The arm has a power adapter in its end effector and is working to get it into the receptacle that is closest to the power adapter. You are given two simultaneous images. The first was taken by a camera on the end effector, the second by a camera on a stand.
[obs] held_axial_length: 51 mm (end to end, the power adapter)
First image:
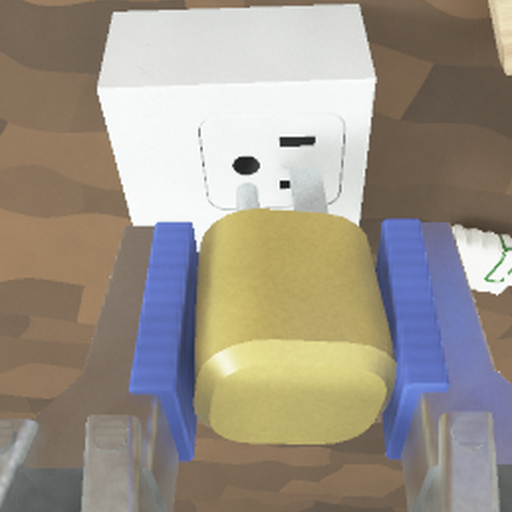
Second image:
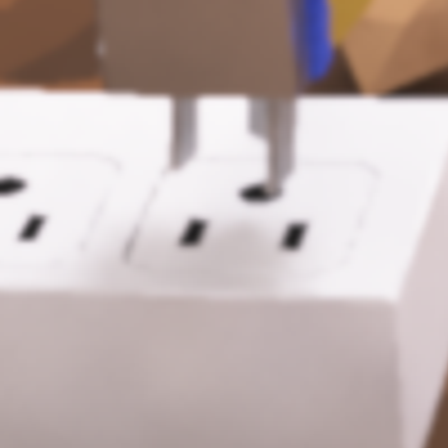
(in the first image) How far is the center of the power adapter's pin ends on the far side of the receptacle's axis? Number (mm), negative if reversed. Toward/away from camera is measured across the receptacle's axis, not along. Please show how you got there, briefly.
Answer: The first image: tip at (275, 192), receptacle at (273, 164)
The second image: tip at (247, 154), receptacle at (252, 214)
Let g be the gap along the axis, d the offset away from the first image's camera, and s the offset to the right in the first image
s ≈ 0.0 mm
In the first image it looks 5.7 mm out along the axis: 0.69 g + 0.72 d = 5.7
In the second image it looks 0.0 mm across the axis (right is positive): -0.98 d - 0.21 s = 0.0
Solving: g = 8.3 mm, d = 0.0 mm
Final answer: 0.0

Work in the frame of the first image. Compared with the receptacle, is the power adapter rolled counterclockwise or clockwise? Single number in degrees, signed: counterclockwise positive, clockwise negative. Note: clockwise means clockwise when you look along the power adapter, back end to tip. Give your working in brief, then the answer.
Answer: Across its tip, its midline runs from (235, 188) to (313, 195)
Matched to the receptacle, that would run from (235, 194) to (314, 189)
So it's rolled about 10° clockwise
Final answer: -10

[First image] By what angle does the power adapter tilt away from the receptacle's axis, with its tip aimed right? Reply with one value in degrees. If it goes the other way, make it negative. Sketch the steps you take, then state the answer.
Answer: Tip at (275, 192)
50 mm back along its center line: (296, 399)
If it were straight, that would be at (288, 416)
The difference has a component of 9.3 px right
At about 6.35 px/mm, that's 9.3 / 6.35 = 1.5 mm
Its back end leans asin(1.5 / 50) = 2° that way, so its tip points left
Final answer: -2

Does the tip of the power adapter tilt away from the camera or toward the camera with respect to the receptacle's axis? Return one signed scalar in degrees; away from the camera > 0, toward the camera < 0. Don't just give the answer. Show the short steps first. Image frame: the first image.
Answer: Tip at (275, 192)
50 mm back along its center line: (296, 399)
If it were straight, that would be at (288, 416)
The difference has a component of 14.8 px toward the camera
At about 2.89 px/mm, that's 14.8 / 2.89 = 5.1 mm
Its back end leans asin(5.1 / 50) = 6° that way, so its tip points away from the camera
Final answer: 6
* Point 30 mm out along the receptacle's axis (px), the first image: (279, 275)
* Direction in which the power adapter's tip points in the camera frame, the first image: [-0.08, -0.68, 0.73]
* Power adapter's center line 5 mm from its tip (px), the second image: (248, 119)
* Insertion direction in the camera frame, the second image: [0.09, 0.88, 0.46]
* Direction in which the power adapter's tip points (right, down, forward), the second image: [0.00, 0.86, 0.51]
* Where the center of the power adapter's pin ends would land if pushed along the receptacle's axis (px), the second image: (252, 214)
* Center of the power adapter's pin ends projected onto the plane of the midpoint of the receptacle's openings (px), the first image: (273, 164)

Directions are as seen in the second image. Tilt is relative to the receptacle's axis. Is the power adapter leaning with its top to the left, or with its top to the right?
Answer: Top to the right

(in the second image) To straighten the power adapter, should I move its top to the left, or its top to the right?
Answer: Top to the left
